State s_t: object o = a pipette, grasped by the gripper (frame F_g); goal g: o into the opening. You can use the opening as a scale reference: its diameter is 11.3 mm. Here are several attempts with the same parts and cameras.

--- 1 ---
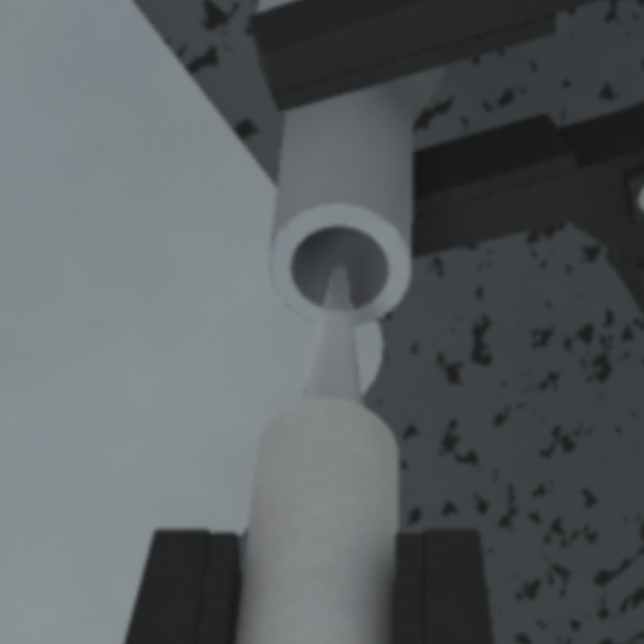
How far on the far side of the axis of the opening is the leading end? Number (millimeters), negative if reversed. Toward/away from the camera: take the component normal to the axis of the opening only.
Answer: 0.0
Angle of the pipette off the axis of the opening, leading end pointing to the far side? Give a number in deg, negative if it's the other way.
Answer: 0
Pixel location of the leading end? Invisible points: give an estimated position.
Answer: (339, 271)

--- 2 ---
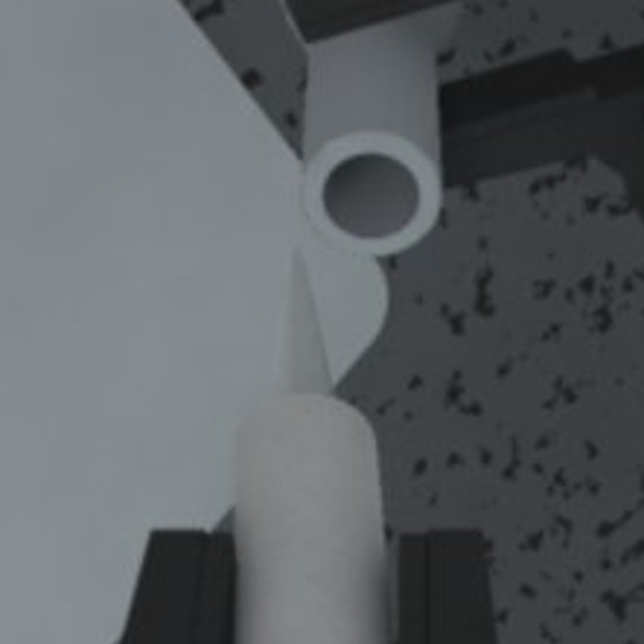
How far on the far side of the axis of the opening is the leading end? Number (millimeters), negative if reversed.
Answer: 3.4
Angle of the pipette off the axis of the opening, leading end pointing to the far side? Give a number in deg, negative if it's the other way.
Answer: -2
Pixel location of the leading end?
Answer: (295, 253)

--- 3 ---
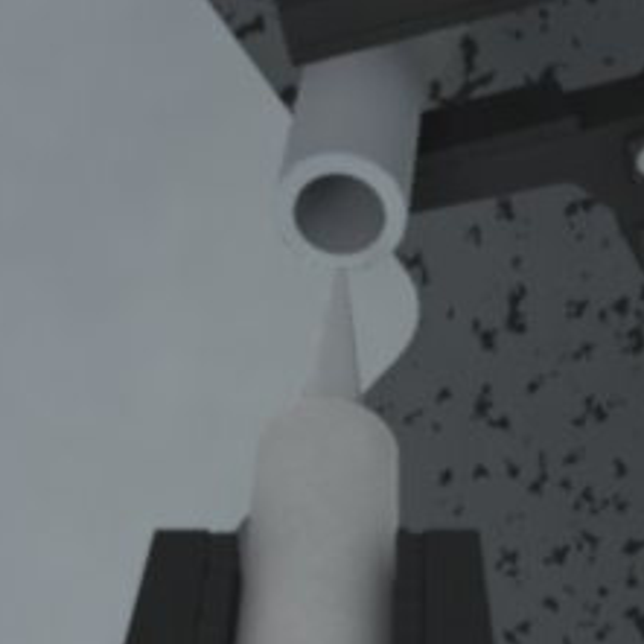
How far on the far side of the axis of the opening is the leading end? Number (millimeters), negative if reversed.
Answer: -2.0
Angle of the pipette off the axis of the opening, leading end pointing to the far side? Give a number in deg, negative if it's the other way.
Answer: 1
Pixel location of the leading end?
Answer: (339, 271)
